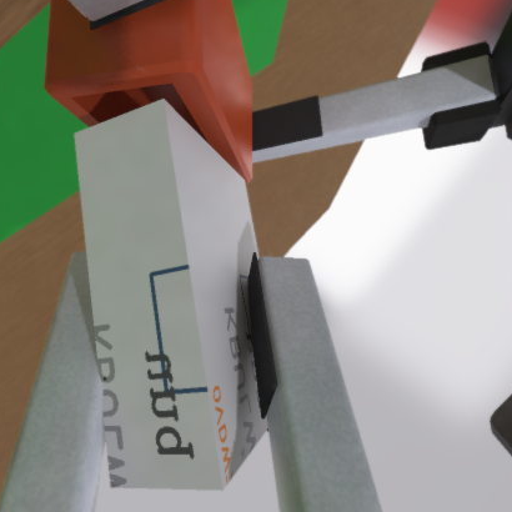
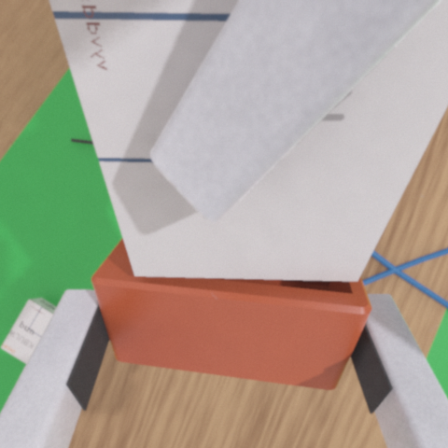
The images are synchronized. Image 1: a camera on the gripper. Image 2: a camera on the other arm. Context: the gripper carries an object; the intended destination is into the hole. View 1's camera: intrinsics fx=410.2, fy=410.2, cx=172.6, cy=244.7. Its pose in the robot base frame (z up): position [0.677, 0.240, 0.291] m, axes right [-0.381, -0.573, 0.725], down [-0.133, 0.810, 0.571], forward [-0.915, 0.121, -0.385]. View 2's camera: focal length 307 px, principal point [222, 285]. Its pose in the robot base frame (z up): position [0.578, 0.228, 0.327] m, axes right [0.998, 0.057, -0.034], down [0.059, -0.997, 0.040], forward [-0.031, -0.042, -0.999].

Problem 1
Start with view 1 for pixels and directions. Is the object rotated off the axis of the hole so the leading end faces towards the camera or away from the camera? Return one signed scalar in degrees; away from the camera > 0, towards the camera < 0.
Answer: 4

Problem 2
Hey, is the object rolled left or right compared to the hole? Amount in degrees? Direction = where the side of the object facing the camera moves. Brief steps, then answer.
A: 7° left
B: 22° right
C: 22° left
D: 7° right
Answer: Across its leading end, its midline runs from [142, 172] to [214, 149]
Matched to the hole, that would run from [140, 171] to [215, 151]
So it's rolled about 7° left
Answer: A

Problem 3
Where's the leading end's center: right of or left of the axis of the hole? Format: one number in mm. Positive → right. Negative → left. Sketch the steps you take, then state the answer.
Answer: Leading end at [177, 161], hole at [167, 145]
Gap along the axis ≈ 4.6 mm
Pushed straight in, it lands at [177, 144]
Its miss has a component of 10.0 px right
Scale that way ≈ 3.77 px/mm
Offset = 10.0 / 3.77 = 2.7 mm
Answer: 2.7

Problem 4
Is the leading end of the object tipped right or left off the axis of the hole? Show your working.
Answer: Leading end at [177, 161]
50 mm back along its center line: [207, 356]
If it were straight, that would be at [171, 357]
The difference has a component of 35.1 px right
At about 4.11 px/mm, that's 35.1 / 4.11 = 8.5 mm
Its back end leans asin(8.5 / 50) = 10° that way, so its leading end points left
Answer: Left

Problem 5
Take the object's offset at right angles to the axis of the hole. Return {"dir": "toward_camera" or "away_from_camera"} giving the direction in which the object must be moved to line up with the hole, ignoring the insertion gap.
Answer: {"dir": "away_from_camera"}

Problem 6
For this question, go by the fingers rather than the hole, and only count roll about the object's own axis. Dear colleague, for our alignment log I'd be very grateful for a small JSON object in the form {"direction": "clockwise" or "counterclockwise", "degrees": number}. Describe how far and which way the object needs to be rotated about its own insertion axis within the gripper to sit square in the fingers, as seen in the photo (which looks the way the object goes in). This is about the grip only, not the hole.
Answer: {"direction": "clockwise", "degrees": 24}
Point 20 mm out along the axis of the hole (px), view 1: [165, 219]
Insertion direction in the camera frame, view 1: [0.03, -0.99, 0.13]
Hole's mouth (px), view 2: [244, 259]
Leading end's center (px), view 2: [244, 251]
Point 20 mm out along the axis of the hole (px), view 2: [249, 196]
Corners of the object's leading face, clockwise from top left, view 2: [149, 226], [339, 230], [357, 281], [134, 276]
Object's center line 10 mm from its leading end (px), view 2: [247, 223]
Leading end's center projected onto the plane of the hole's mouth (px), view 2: [243, 265]

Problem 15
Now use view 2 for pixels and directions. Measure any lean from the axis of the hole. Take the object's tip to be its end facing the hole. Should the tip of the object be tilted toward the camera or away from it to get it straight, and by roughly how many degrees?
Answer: Toward the camera, 11°
